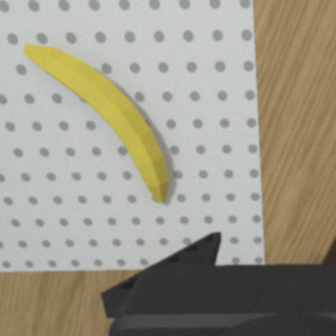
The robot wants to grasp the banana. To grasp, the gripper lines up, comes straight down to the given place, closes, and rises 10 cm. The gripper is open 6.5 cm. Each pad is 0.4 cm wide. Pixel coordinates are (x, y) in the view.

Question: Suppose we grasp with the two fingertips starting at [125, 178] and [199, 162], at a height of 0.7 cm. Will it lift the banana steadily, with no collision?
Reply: Yes.
